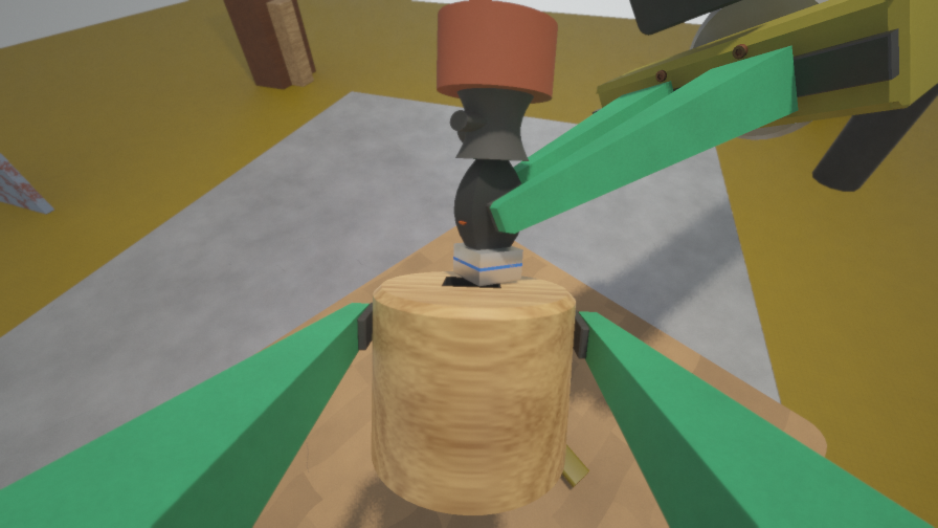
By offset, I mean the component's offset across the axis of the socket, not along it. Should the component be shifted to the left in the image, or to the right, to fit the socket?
It should be shifted to the left.

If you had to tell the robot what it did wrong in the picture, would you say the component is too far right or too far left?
I'd say it's too far right.

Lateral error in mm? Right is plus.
5 mm

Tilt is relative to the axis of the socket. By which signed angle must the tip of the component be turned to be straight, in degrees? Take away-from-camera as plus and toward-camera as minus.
-7°

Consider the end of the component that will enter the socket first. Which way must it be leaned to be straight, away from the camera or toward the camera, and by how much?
Toward the camera, 7°

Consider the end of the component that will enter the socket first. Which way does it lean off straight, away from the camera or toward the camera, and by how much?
Away from the camera, 7°

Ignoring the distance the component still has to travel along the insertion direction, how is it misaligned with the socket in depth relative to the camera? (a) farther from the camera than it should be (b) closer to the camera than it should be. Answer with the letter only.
a

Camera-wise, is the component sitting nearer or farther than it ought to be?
farther
